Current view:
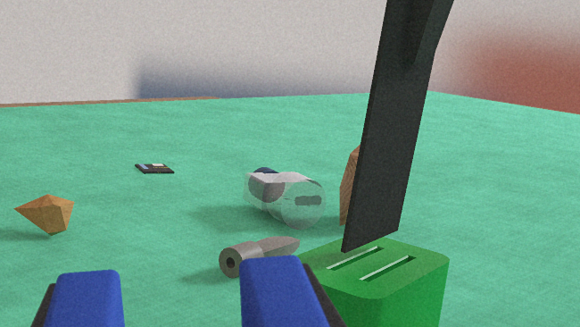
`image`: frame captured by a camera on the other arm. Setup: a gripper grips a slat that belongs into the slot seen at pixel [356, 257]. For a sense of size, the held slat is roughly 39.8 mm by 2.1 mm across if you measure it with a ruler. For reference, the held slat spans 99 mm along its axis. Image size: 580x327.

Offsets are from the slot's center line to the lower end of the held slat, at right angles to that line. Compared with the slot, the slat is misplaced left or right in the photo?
Right
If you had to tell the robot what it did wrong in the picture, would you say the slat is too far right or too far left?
I'd say it's too far right.
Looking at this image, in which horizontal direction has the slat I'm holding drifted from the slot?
To the right.
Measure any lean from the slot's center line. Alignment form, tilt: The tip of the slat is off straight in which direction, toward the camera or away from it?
The tip is off straight by 5° away from the camera.
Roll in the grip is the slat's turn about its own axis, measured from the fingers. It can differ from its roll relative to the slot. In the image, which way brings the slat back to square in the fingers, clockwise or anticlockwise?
anticlockwise
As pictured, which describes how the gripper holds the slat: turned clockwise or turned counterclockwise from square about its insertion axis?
It's held turned clockwise from square.
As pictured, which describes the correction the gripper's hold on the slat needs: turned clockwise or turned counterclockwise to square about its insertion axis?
It needs to be turned counterclockwise.
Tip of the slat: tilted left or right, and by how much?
Left by 3°
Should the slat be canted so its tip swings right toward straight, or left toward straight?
Right
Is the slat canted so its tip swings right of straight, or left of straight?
Left
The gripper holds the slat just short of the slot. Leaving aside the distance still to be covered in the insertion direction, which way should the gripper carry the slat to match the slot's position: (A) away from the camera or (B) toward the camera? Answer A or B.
B
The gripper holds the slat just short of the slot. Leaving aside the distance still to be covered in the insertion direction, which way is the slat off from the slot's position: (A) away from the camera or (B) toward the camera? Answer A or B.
A
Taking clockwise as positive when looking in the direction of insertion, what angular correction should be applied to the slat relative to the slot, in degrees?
-3°
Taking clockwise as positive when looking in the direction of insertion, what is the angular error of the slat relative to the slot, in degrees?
3°
